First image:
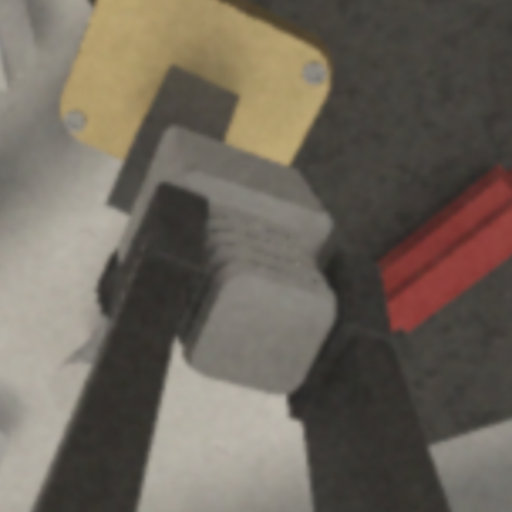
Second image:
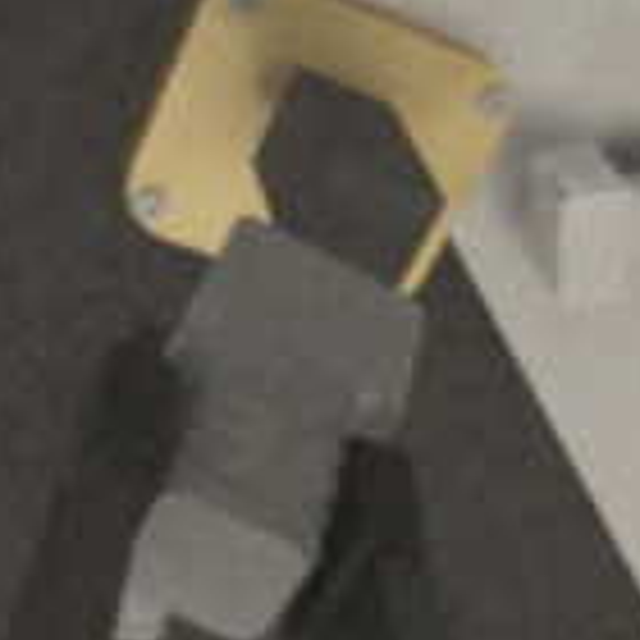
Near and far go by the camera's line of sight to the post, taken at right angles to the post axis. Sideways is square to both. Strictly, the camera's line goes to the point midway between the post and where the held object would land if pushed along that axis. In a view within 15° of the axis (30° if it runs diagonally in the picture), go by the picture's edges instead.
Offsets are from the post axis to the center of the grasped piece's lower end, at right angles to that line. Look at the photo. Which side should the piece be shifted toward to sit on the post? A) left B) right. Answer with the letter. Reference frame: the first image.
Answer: A

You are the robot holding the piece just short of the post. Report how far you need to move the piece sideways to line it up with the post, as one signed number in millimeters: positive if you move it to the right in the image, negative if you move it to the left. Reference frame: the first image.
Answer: -11.4 mm

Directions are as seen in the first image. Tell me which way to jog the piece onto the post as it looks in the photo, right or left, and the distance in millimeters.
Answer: Left, 11.4 millimeters

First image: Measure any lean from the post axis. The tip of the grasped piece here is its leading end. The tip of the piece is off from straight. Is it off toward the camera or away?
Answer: away

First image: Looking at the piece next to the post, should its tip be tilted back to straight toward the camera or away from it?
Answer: Its tip should be tilted back toward the camera.

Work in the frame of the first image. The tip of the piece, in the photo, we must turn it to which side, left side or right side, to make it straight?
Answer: right

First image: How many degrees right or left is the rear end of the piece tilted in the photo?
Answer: 16° right.

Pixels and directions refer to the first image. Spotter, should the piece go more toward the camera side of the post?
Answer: No
